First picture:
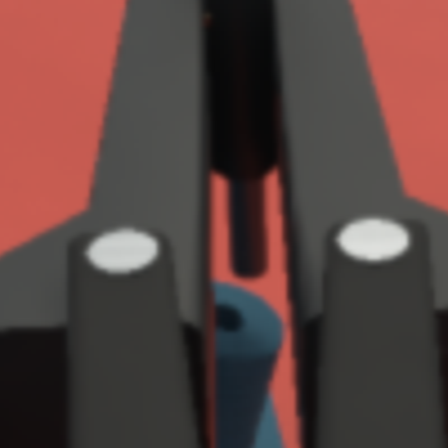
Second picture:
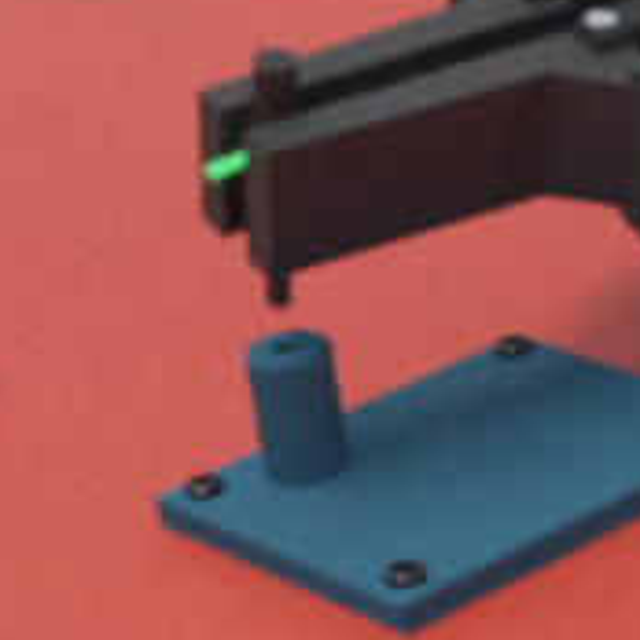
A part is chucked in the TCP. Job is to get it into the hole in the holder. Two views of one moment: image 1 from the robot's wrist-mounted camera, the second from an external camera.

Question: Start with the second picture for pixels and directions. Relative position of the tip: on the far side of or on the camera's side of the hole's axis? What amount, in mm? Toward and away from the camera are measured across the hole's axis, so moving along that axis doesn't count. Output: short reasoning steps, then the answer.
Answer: The second picture: tip at [278, 302], hole at [287, 346]
The first picture: tip at [249, 269], hole at [223, 316]
Let g be the gap along the axis, d the offset away from the second picture's camera, and s the offset to the right in the second picture
s ≈ -0.1 mm
In the second picture it looks 6.5 mm out along the axis: 0.92 g + 0.38 d = 6.5
In the first picture it looks 1.3 mm across the axis (right is positive): 0.96 d - 0.29 s = 1.3
Solving: g = 6.5 mm, d = 1.3 mm
Answer: 1.3 mm to the far side

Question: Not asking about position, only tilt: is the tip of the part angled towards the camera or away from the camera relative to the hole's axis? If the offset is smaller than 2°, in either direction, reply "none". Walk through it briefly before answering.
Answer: If it were straight, the part would be seen about 68° from end-on
It's seen about 56° from end-on
Its back end leans 68 - 56 = 12° towards the camera, so its tip points away from the camera
Answer: away

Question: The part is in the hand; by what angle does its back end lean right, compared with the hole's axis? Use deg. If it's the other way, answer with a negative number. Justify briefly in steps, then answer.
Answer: Tip at [278, 302]
30 mm back along its center line: [275, 125]
If it were straight, that would be at [245, 107]
The difference has a component of 26.6 px right
At about 7.14 px/mm, that's 26.6 / 7.14 = 3.7 mm
Its back end leans asin(3.7 / 30) = 7° that way, so its tip points left
Answer: 7
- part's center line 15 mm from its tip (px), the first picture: [243, 140]
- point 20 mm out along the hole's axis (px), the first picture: [267, 150]
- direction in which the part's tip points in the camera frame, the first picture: [0.04, 0.90, 0.43]
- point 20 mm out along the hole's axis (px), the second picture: [265, 219]
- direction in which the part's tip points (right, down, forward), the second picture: [-0.04, 0.76, 0.65]
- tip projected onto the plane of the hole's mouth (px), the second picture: [285, 343]
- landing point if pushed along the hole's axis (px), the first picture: [235, 321]

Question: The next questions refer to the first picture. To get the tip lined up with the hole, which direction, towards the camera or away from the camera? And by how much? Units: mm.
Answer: 0.3 mm away

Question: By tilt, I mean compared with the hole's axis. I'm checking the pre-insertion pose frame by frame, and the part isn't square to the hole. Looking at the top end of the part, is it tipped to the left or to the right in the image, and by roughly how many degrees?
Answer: To the left, about 15°

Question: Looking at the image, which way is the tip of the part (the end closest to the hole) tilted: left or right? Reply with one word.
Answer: right
